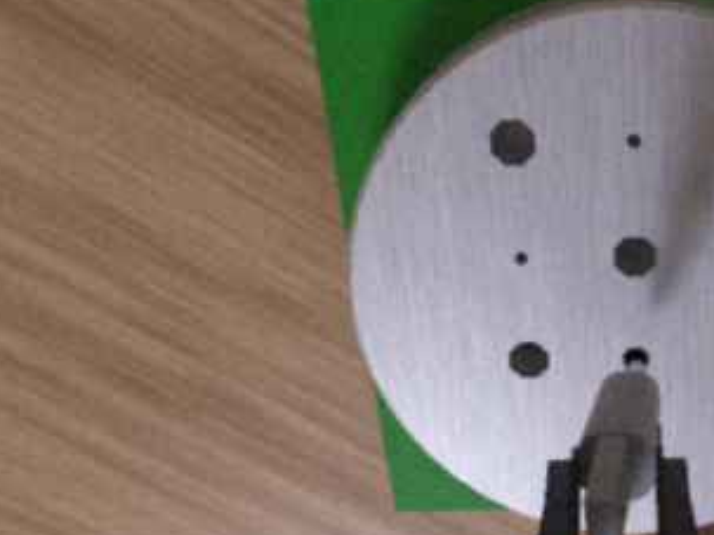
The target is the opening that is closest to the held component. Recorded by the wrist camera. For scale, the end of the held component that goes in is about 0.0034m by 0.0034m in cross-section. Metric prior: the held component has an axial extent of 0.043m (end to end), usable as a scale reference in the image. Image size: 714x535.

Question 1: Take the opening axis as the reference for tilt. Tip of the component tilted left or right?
Right

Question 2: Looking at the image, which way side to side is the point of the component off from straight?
Right

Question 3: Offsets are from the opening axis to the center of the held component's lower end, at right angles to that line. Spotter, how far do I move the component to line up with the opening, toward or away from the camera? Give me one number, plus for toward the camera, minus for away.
-1.3 mm

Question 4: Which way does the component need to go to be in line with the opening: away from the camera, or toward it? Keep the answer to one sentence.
It needs to go away from the camera.

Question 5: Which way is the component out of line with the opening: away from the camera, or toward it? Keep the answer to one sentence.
It is out of line toward the camera.
